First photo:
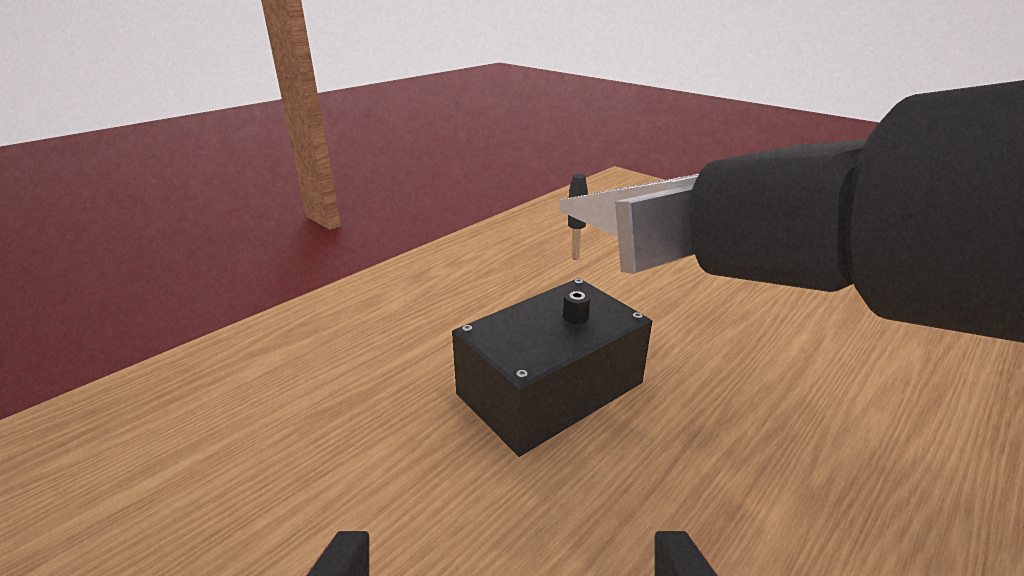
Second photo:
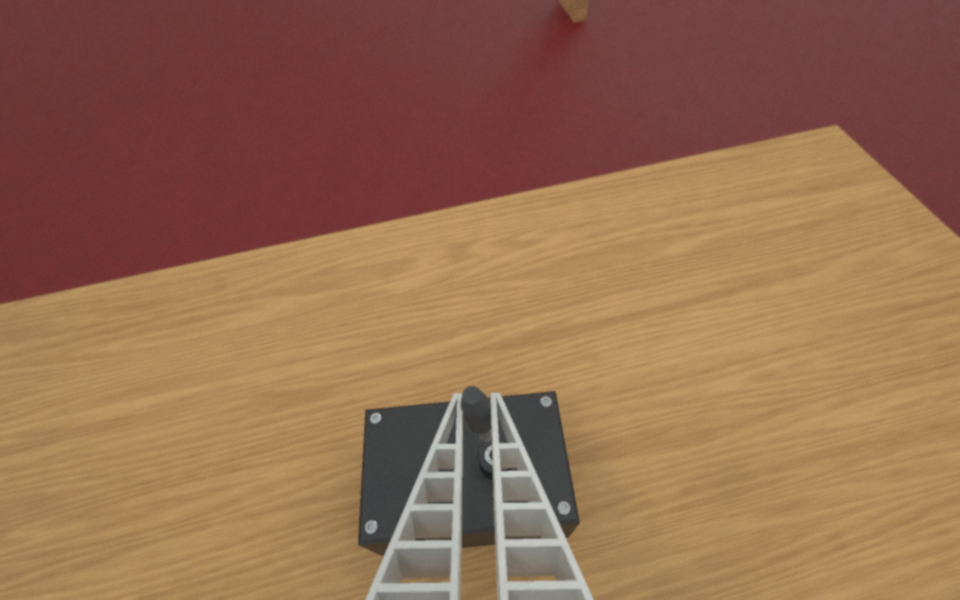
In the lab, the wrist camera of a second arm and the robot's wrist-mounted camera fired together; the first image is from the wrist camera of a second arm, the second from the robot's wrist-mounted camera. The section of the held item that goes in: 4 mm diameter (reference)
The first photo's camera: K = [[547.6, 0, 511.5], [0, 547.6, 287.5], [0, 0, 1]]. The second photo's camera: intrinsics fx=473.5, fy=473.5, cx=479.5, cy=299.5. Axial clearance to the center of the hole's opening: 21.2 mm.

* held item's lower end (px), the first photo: (575, 258)
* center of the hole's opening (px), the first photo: (577, 295)
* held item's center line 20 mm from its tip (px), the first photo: (577, 220)
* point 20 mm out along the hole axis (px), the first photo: (579, 259)
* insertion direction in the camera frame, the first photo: [0.00, 0.86, 0.52]
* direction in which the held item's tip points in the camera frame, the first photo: [0.03, 0.82, 0.57]
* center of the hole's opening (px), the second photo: (494, 454)
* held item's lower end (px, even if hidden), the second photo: (486, 437)
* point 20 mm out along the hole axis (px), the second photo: (493, 439)
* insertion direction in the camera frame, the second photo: [0.05, 0.55, 0.83]
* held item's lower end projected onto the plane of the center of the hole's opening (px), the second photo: (488, 454)
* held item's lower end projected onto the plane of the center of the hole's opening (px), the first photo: (572, 296)
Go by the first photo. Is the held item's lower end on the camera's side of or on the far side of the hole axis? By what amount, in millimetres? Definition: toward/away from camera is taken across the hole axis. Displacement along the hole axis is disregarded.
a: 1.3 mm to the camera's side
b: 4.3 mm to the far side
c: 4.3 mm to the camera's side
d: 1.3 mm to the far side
a
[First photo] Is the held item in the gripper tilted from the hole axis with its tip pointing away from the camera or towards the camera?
away
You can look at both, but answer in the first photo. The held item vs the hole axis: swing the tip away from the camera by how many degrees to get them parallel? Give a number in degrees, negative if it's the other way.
-3.6
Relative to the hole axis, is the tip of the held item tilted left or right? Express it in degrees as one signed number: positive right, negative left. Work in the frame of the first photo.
+1.3
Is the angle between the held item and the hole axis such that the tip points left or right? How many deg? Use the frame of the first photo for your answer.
1.3° right
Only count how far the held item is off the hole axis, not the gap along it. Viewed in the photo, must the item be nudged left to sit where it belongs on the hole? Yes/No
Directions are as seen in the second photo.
No
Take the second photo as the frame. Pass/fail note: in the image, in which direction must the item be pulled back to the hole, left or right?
Right
